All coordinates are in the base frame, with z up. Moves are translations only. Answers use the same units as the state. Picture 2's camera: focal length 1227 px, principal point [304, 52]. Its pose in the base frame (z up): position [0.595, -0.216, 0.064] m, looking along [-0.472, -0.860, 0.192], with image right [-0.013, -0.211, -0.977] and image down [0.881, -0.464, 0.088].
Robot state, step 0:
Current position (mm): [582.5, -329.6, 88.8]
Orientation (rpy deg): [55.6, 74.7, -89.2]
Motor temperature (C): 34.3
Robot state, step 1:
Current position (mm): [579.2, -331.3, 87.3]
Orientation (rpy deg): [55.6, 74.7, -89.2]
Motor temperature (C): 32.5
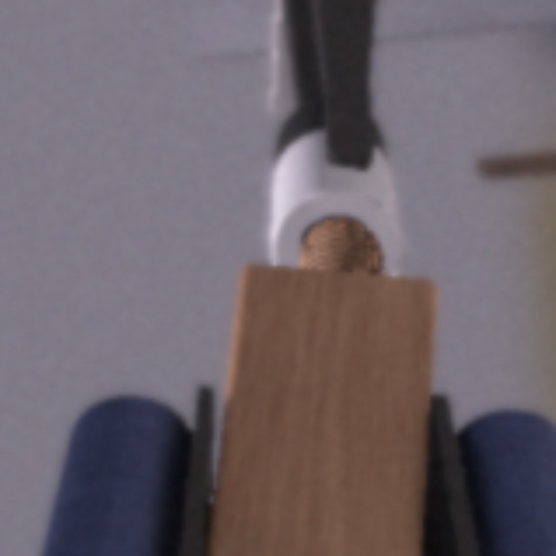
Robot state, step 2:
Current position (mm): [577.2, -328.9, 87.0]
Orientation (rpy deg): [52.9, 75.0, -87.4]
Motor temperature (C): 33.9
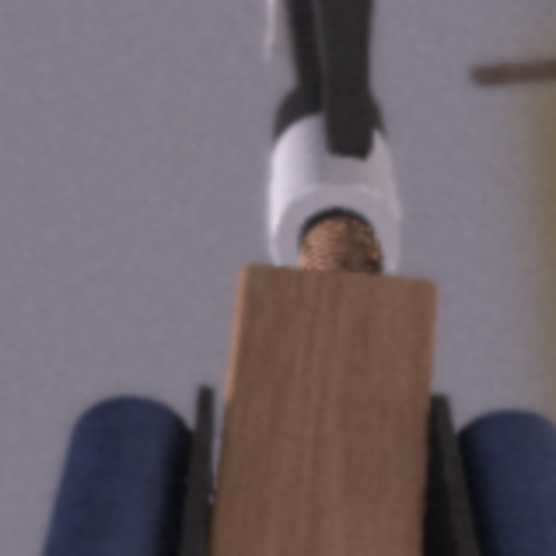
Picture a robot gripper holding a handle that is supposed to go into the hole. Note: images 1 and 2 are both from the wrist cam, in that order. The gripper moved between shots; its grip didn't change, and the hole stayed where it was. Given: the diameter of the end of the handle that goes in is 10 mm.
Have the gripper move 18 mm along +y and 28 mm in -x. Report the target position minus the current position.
[-28.0, 18.0, 0.0]
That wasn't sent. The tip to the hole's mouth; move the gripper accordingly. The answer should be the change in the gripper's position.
[-6.1, -13.2, 3.3]
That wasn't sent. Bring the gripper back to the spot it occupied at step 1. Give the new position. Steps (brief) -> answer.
Now at [577.2, -328.9, 87.0]
Move by [2.0, -2.4, 0.3]
x: 577.2 + 2.0 = 579.2
y: -328.9 - 2.4 = -331.3
z: 87.0 + 0.3 = 87.3
Answer: [579.2, -331.3, 87.3]
